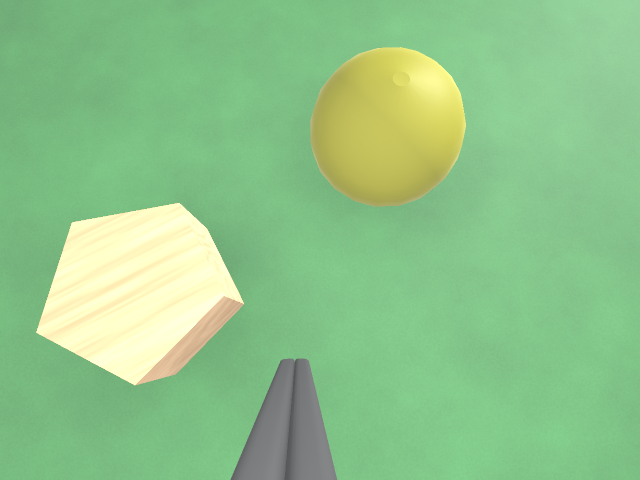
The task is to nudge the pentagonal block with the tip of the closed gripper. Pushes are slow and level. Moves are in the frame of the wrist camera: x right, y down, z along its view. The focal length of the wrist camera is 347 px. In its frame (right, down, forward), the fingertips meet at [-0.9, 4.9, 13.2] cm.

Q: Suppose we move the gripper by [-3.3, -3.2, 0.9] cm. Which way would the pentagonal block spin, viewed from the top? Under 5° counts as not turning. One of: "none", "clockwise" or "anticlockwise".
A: anticlockwise

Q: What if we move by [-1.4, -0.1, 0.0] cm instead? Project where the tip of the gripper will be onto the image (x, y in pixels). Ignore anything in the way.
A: [259, 365]

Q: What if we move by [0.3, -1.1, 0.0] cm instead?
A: [302, 340]

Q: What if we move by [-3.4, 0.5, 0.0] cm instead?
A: [205, 382]
